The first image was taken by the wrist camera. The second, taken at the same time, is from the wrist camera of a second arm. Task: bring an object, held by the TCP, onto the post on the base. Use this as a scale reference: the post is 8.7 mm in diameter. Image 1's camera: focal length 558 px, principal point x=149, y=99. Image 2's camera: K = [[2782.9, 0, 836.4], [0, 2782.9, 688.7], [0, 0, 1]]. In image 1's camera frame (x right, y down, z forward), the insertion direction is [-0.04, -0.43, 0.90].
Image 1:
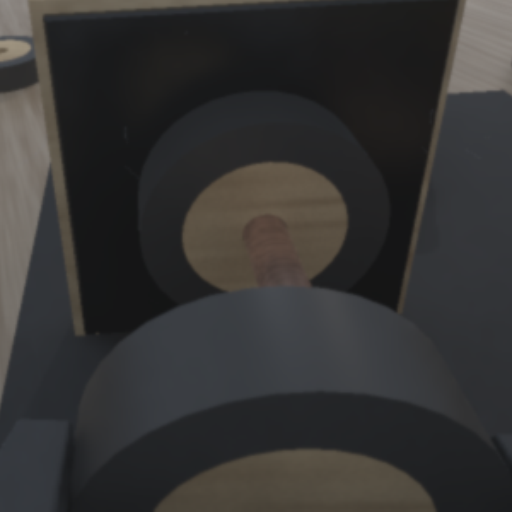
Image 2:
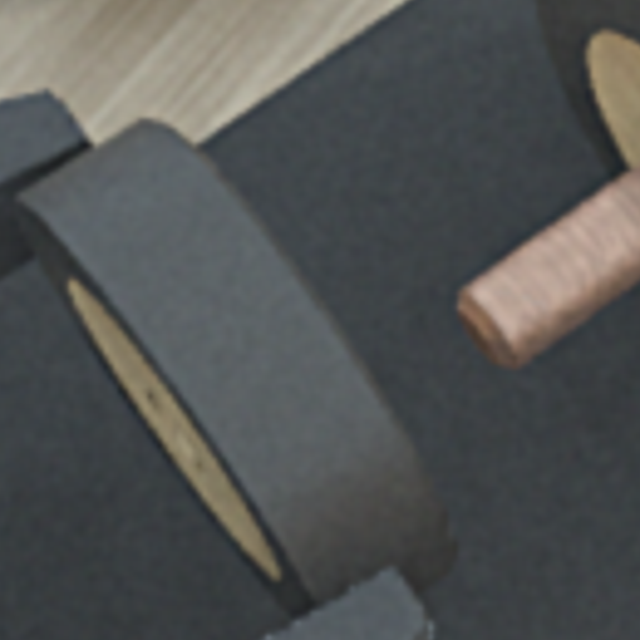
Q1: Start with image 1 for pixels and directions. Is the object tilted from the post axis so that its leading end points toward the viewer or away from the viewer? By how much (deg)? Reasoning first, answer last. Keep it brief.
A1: Leading end at x=262, y=422
10 mm back along its center line: x=279, y=503
If it were straight, that would be at x=281, y=504
The difference has a component of 1.0 px toward the viewer
At about 4.97 px/mm, that's 1.0 / 4.97 = 0.2 mm
Its back end leans asin(0.2 / 10) = 1° that way, so its leading end points away from the viewer
Final answer: Away, 1 deg

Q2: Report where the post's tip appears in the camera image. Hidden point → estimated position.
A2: x=302, y=340

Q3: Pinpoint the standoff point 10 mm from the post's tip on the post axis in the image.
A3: x=323, y=399

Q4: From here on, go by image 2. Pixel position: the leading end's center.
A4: x=304, y=346

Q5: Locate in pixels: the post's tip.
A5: x=477, y=337

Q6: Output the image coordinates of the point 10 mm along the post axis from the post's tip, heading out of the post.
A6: x=390, y=400

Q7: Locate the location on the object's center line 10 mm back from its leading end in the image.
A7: x=212, y=406

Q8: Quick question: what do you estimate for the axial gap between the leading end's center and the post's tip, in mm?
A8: 12.9 mm

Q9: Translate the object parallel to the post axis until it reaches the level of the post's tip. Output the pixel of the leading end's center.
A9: x=417, y=266

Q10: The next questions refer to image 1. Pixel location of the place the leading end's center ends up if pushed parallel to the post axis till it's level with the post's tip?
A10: x=243, y=342

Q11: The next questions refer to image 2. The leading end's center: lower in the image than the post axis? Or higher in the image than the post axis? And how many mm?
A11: Higher, 8.5 mm

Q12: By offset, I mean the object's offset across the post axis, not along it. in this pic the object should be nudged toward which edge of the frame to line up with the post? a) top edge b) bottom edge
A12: b
